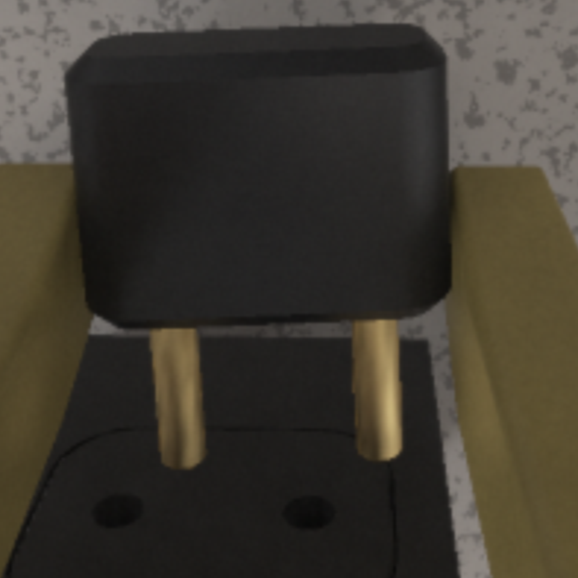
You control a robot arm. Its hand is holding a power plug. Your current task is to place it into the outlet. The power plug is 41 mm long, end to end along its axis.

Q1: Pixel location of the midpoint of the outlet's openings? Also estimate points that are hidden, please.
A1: (213, 511)
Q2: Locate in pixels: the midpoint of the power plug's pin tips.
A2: (281, 455)
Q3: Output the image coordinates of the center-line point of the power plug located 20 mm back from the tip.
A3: (270, 264)
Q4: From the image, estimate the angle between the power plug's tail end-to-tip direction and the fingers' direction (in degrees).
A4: 107
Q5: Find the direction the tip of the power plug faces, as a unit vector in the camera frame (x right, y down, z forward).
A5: [0.04, 0.98, 0.21]
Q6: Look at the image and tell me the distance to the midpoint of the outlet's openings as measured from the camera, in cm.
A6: 11.5 cm
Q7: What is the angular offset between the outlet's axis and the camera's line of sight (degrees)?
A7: 54
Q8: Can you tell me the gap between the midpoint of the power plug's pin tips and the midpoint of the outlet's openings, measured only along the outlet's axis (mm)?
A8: 6.8
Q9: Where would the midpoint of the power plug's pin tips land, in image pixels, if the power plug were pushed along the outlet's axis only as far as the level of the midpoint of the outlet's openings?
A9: (282, 516)
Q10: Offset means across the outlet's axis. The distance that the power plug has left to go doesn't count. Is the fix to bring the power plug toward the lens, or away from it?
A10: Away from the lens, 1.4 mm.
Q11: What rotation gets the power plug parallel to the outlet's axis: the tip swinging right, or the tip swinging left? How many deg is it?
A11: 3° left
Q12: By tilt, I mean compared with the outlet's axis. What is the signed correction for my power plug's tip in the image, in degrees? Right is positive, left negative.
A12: -3°
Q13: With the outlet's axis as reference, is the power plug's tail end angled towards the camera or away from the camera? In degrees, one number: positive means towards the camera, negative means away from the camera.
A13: -1
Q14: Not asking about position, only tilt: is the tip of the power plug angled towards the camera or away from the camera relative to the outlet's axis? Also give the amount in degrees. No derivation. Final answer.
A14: 1° towards
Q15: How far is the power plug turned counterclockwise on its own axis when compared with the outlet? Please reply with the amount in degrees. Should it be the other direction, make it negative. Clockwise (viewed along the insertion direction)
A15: 1
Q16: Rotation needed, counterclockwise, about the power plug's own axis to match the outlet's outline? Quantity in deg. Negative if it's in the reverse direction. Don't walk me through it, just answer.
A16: -1
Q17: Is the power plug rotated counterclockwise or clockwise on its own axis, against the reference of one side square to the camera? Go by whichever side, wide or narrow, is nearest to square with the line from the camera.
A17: clockwise
